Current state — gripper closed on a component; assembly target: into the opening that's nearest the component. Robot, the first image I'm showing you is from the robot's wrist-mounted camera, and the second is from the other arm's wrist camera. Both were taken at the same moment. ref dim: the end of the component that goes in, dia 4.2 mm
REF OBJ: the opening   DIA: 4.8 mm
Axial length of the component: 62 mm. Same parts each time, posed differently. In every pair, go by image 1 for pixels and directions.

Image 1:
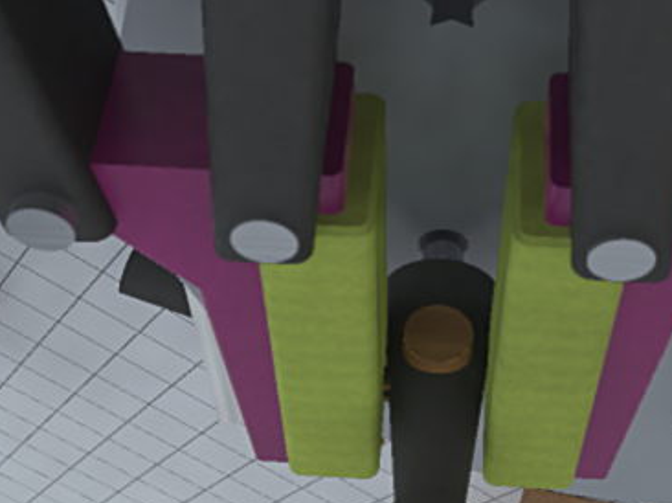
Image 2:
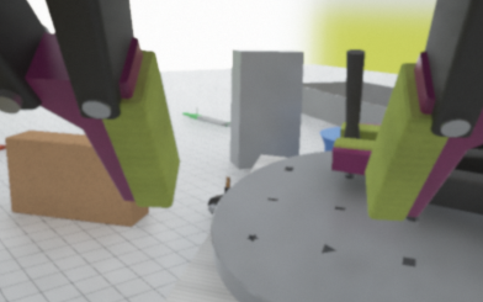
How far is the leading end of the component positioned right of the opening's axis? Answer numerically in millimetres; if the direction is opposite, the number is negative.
0.0
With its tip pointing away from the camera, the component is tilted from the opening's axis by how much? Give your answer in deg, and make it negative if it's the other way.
0.0
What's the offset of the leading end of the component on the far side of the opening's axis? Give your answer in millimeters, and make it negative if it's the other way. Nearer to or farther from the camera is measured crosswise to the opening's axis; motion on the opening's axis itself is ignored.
0.0

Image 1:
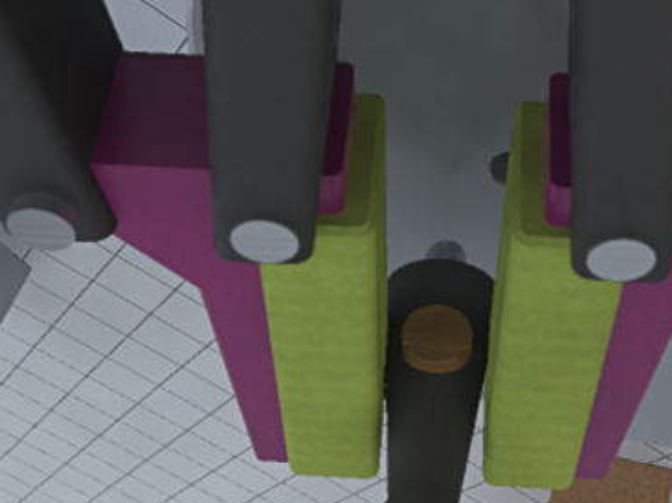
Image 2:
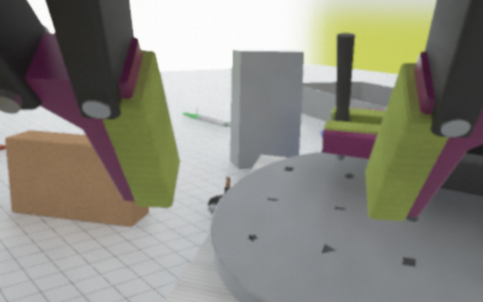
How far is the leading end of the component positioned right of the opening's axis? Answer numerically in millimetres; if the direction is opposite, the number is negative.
-6.2
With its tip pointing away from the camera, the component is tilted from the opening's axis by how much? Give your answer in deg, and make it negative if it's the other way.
0.1
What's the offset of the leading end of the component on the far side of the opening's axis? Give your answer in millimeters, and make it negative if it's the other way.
5.7

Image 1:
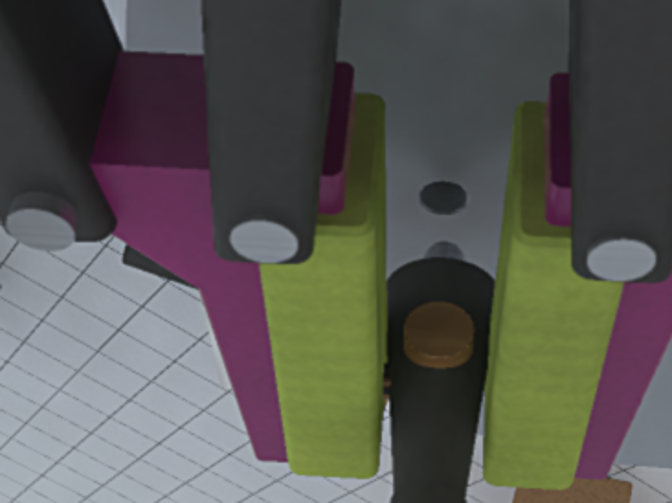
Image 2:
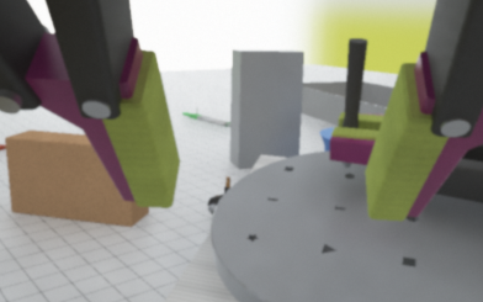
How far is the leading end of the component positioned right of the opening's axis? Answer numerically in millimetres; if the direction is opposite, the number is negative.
0.4
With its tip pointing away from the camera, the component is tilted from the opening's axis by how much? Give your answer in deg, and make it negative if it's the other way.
2.3
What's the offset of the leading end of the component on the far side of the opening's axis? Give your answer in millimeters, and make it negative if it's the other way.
1.7

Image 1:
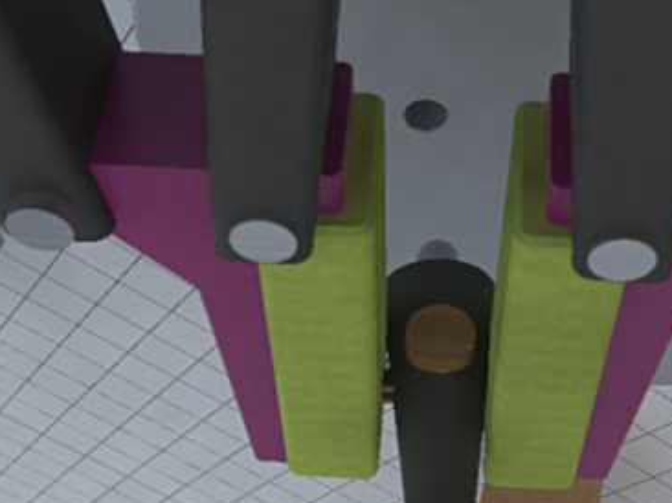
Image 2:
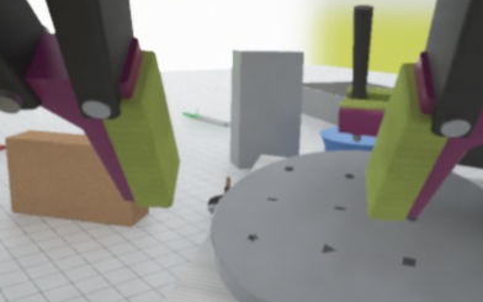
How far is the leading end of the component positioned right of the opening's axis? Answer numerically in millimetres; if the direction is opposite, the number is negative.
1.7
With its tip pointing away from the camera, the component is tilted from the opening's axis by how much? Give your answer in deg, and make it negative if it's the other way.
0.1
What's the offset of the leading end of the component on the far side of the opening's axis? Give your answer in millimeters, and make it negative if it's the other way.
-2.6

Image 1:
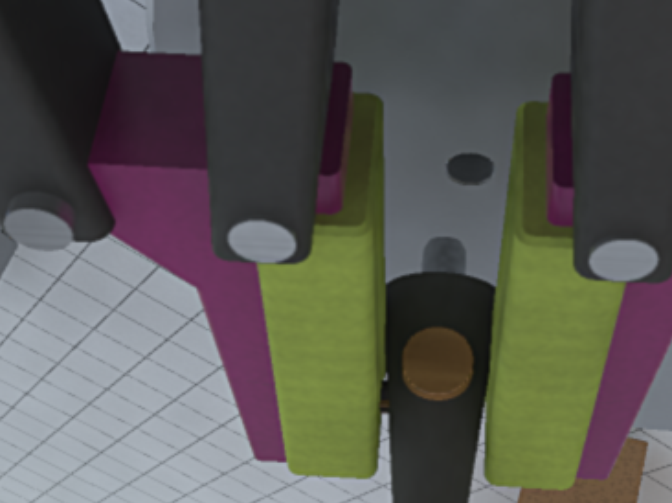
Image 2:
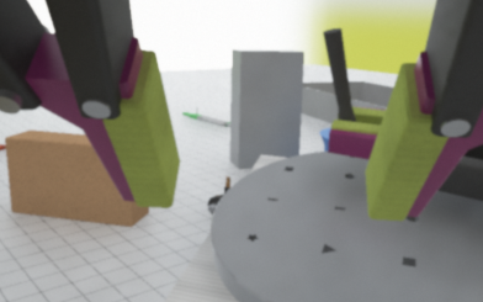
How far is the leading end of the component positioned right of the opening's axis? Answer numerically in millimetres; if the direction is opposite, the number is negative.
-2.1
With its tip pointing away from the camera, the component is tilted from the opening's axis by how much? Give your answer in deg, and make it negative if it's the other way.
-11.1
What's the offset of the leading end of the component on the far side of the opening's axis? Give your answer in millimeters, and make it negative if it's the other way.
-0.9
